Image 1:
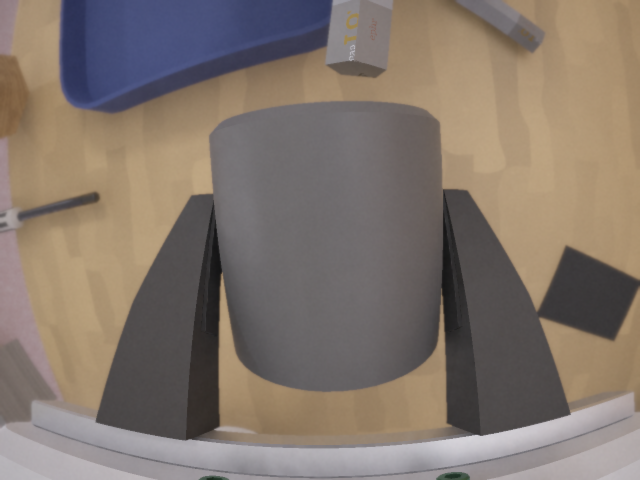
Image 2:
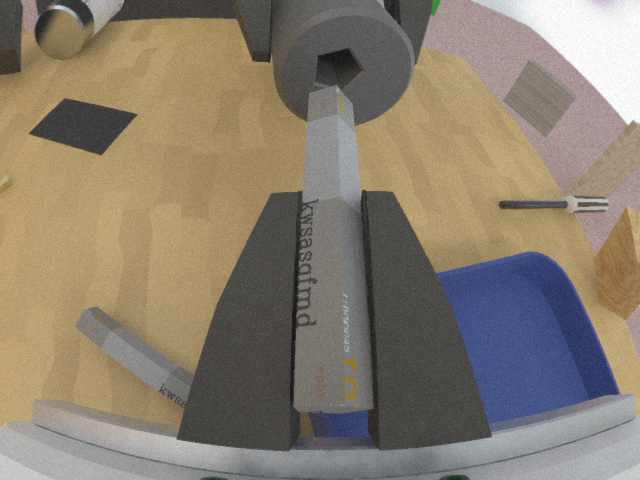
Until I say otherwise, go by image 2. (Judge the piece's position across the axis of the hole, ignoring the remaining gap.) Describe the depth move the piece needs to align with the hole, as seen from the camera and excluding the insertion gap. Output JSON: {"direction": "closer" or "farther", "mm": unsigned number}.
{"direction": "closer", "mm": 3}

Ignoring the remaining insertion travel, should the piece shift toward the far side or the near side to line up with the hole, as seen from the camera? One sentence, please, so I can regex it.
It should shift toward the near side.

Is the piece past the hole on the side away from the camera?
Yes

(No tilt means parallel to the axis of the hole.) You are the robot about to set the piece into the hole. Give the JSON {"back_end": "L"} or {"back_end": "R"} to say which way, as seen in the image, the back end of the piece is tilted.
{"back_end": "L"}

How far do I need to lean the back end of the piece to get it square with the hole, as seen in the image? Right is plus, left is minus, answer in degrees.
9°

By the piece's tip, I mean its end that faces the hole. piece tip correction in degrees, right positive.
-9

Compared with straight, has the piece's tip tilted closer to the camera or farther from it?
Farther from the camera.

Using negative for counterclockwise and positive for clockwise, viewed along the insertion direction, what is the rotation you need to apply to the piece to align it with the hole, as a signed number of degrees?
+8°

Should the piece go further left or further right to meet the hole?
right

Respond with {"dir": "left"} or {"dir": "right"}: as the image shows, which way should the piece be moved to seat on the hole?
{"dir": "right"}
